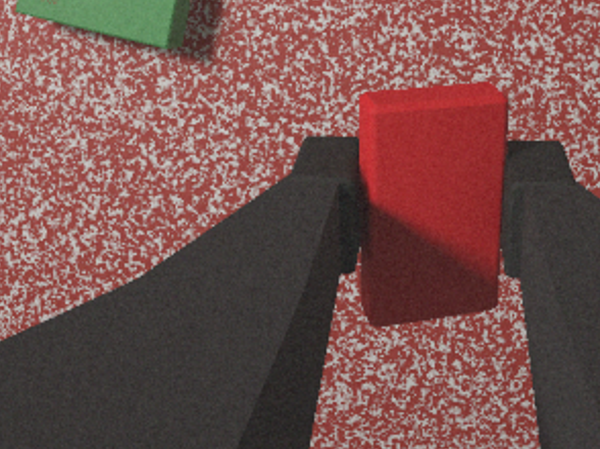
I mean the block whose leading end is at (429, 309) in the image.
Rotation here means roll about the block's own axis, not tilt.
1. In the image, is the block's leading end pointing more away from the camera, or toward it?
away
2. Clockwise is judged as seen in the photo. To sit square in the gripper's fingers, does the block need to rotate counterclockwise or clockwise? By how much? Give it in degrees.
clockwise, 18 deg
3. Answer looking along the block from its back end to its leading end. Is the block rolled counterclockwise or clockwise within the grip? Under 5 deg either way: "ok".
counterclockwise
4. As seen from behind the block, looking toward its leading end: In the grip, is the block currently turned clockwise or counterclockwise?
counterclockwise
